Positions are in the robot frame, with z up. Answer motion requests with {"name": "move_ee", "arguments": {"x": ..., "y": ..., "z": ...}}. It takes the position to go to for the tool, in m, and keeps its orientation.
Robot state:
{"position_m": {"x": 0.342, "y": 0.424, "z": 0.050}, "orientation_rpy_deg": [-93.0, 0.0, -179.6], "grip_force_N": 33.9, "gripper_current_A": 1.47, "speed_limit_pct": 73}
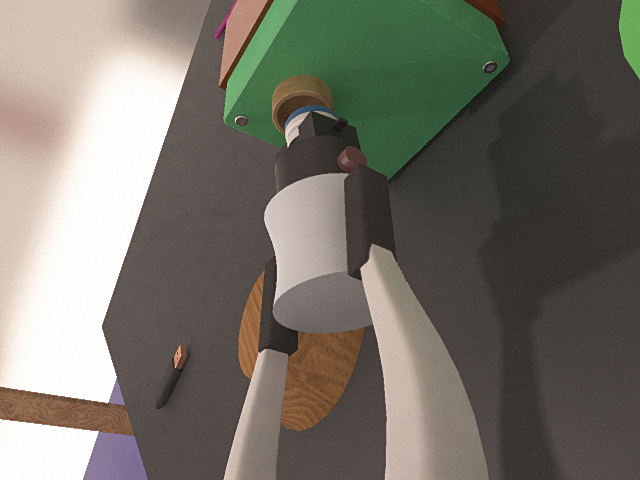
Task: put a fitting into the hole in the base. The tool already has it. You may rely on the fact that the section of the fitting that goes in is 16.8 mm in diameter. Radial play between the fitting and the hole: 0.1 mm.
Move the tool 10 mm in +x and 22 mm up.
{"name": "move_ee", "arguments": {"x": 0.352, "y": 0.424, "z": 0.072}}
